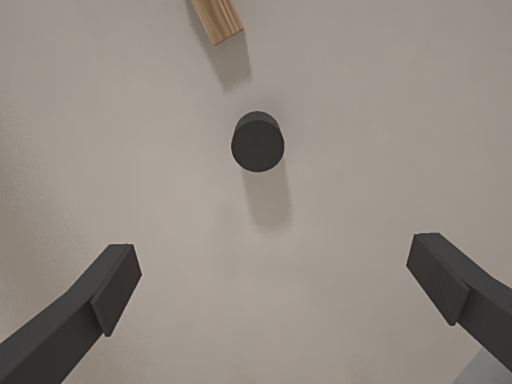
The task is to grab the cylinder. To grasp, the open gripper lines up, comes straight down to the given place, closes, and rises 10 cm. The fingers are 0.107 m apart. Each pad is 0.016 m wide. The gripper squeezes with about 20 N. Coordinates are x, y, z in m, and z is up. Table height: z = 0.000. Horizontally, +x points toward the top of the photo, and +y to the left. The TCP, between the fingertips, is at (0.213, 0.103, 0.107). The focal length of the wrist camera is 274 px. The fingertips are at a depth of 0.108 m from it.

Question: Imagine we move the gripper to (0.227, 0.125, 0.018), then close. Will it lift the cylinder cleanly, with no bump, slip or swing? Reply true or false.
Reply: true

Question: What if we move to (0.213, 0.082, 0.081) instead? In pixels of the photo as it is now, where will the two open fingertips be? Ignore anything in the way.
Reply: (203, 222) and (424, 214)

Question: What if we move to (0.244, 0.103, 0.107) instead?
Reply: (119, 189) and (429, 177)

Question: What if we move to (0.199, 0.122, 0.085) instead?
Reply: (121, 252) and (338, 244)

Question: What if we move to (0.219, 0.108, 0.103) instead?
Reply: (127, 240) and (395, 231)

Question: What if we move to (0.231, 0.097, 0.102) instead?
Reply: (148, 213) and (428, 202)

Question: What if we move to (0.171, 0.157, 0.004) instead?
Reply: (128, 215) and (262, 210)

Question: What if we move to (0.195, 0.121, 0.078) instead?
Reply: (130, 248) and (335, 241)

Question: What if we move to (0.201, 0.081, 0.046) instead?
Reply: (214, 208) and (388, 202)
